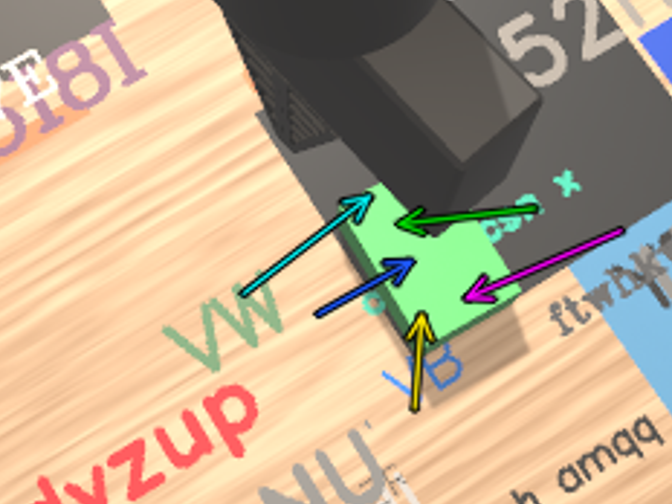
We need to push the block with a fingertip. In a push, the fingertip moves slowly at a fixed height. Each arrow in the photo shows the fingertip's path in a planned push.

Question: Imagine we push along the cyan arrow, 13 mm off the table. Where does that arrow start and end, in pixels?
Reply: From (243, 293) to (368, 197)

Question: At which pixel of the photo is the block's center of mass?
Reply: (426, 255)

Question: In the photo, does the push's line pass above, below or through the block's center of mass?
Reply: Above it

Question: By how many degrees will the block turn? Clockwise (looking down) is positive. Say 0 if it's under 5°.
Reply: 29
